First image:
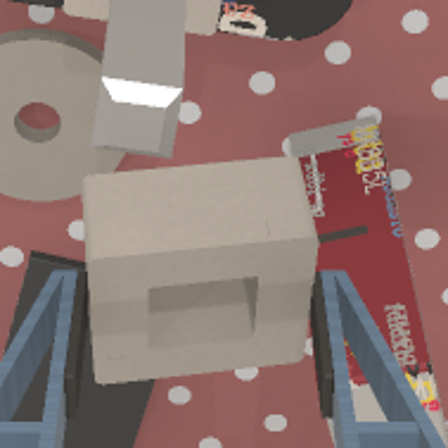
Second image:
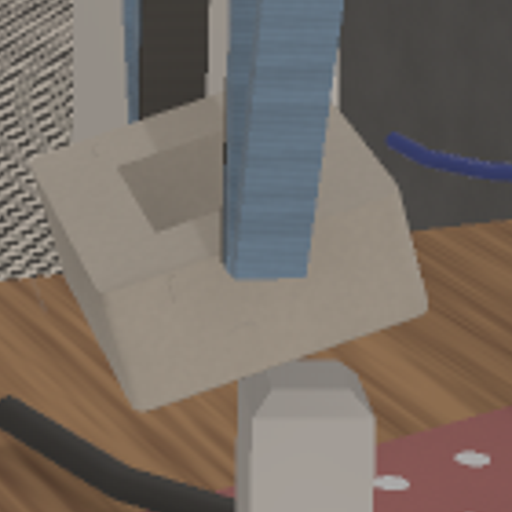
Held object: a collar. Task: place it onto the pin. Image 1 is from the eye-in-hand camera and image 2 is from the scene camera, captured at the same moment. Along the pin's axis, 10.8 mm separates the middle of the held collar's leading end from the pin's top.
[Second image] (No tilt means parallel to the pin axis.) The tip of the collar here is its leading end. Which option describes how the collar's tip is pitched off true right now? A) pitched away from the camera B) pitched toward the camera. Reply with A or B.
A
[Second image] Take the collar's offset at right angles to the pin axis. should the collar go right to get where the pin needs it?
yes
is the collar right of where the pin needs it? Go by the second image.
no
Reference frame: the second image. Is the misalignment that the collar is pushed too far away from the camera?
No
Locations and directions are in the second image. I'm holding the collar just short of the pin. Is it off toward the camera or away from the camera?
It's off toward the camera.
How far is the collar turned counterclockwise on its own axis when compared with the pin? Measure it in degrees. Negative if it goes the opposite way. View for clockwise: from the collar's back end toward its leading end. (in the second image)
9.2
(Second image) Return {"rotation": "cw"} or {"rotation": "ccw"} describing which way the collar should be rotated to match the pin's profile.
{"rotation": "cw"}
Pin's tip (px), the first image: [135, 126]
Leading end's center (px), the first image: [189, 230]
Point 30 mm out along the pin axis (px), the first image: [123, 275]
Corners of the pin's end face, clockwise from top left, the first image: [113, 100], [166, 107], [158, 152], [106, 145]
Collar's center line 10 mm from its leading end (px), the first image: [200, 299]
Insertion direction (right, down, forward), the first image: [0.00, -0.40, 0.92]
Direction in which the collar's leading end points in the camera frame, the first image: [-0.13, -0.65, 0.75]
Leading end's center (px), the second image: [239, 291]
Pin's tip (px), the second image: [305, 374]
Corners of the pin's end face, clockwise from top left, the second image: [262, 360], [338, 361], [350, 389], [272, 389]
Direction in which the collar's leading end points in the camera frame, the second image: [0.29, 0.90, 0.33]
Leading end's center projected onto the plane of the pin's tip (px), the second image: [237, 409]
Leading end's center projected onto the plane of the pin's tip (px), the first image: [190, 180]
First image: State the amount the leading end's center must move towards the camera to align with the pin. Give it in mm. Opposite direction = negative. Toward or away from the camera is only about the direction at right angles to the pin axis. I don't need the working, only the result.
8
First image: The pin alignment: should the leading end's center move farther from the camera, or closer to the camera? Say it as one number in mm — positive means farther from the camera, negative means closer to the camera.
-8
